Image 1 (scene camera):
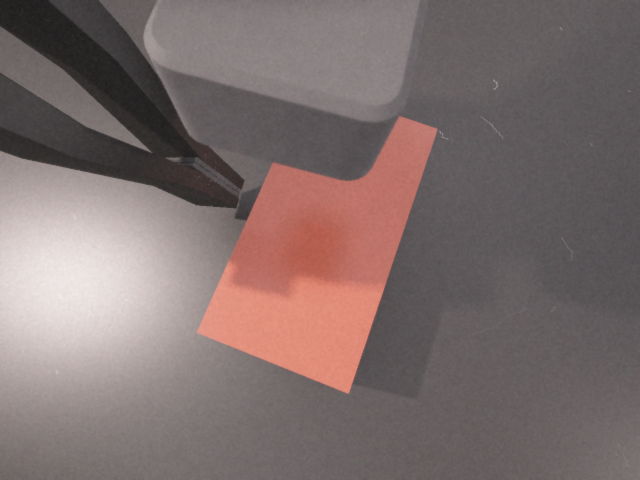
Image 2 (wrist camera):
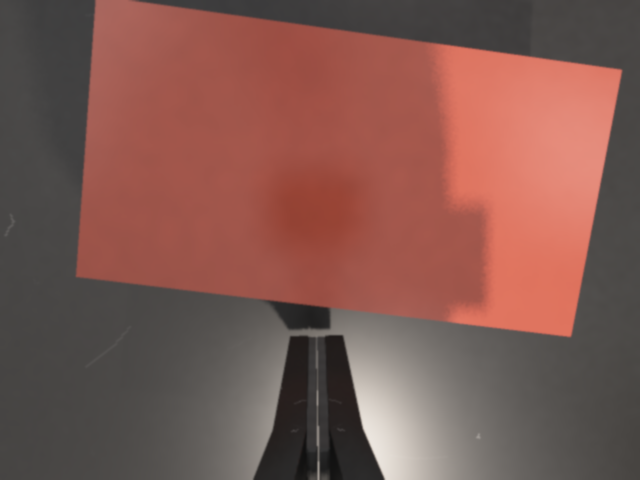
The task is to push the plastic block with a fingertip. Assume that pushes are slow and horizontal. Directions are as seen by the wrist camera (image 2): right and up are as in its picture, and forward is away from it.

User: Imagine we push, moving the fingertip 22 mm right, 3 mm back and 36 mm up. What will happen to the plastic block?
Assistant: It slides, and turns counterclockwise by about 25° (seen from above).

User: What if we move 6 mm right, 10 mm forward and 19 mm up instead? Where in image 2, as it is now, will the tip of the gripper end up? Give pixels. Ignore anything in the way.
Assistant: [337, 292]
